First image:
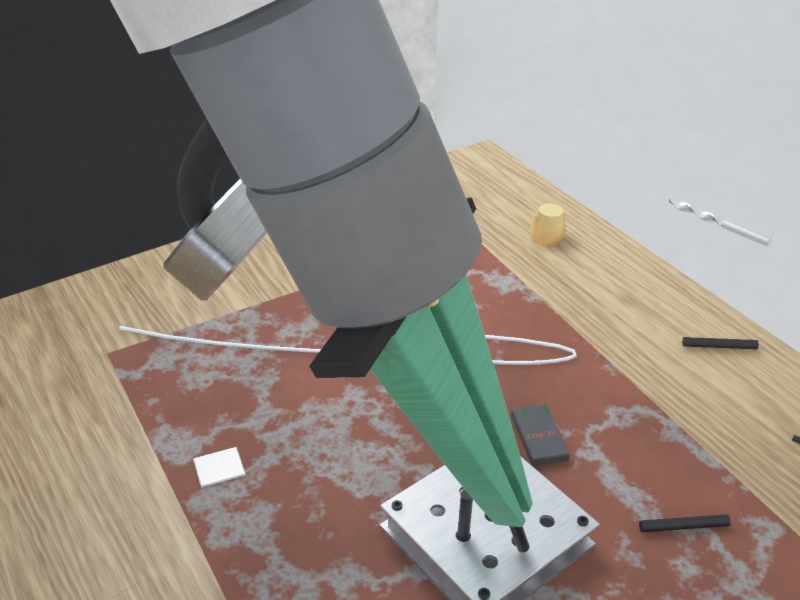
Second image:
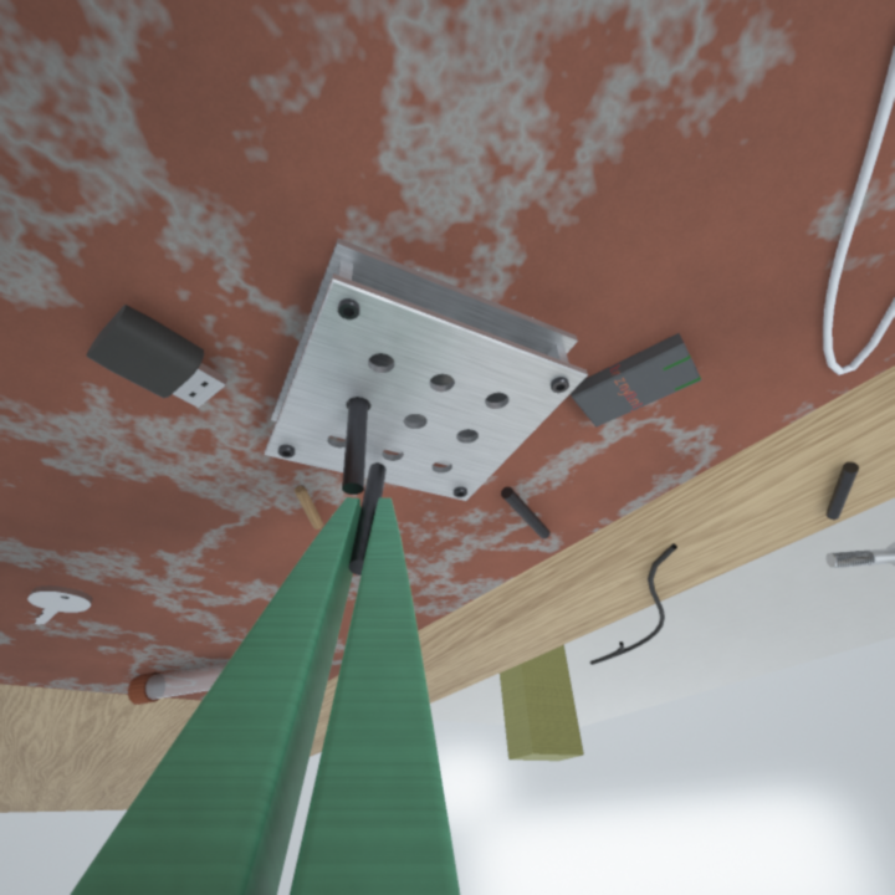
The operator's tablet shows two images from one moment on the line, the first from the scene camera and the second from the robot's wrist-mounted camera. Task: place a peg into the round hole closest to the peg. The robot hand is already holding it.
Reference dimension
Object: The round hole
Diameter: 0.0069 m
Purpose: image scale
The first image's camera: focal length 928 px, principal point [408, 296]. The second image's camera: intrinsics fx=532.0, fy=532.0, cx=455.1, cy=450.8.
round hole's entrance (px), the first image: [519, 540]
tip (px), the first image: [523, 547]
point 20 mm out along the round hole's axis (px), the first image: [523, 511]
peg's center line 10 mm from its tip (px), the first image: [517, 532]
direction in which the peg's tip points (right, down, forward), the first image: [0.30, 0.80, 0.52]
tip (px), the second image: [377, 469]
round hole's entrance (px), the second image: [392, 454]
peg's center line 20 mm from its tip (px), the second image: [370, 511]
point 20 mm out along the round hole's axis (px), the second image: [391, 509]
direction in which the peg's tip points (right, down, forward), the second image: [-0.01, -0.55, 0.83]
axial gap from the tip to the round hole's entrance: 3.2 mm
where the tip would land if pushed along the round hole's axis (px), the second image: [378, 461]
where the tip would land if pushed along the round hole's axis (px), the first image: [522, 552]

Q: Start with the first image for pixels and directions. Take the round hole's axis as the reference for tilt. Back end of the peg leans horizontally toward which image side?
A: Left

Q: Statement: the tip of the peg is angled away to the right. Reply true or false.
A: true

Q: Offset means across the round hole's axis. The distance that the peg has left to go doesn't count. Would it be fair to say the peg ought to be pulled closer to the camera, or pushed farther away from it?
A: pushed

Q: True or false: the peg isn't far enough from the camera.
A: True
